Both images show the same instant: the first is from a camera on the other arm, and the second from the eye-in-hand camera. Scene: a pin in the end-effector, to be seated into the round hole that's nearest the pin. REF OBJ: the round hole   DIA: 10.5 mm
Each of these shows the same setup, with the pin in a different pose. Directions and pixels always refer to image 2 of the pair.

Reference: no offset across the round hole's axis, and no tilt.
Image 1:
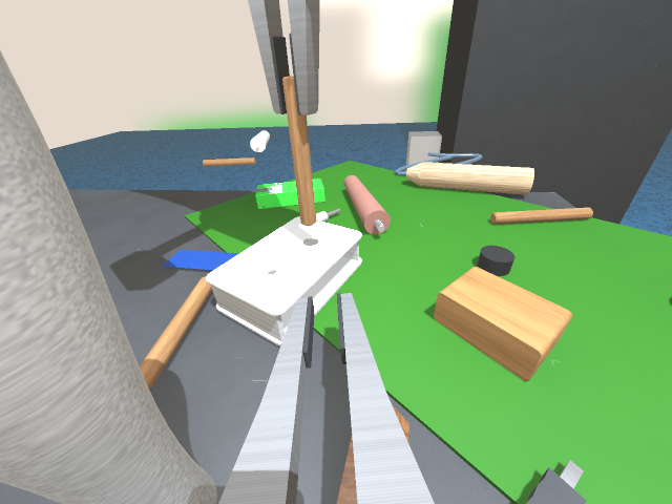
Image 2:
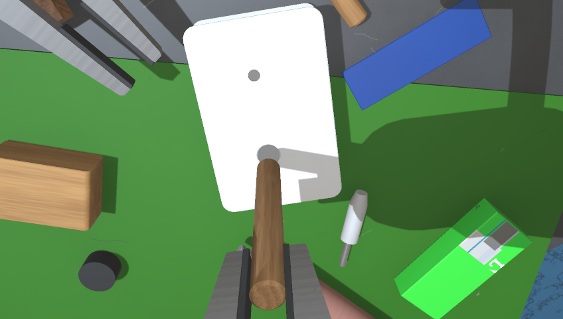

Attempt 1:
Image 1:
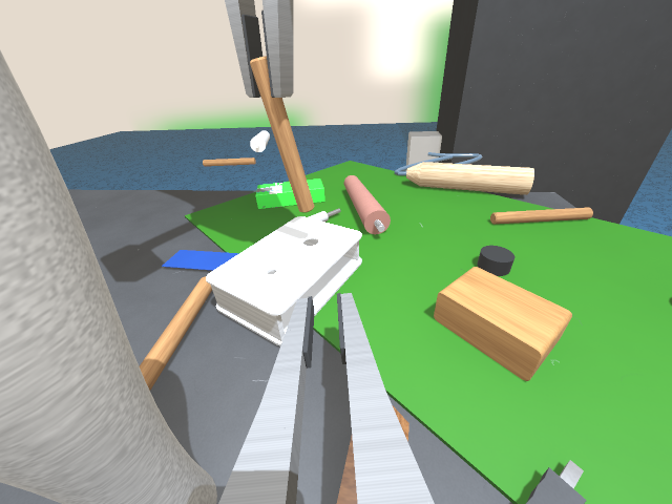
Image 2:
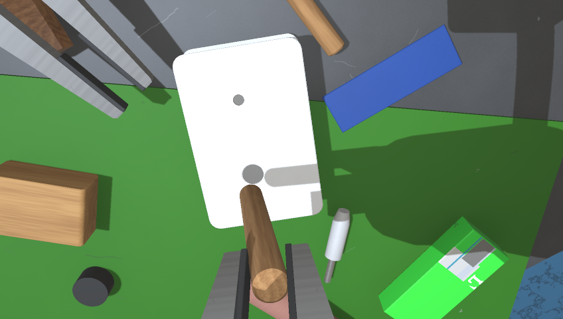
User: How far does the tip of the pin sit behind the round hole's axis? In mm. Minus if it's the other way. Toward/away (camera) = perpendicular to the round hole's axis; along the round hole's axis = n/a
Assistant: -0.2
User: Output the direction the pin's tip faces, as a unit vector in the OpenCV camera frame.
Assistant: [-0.13, -0.22, 0.97]
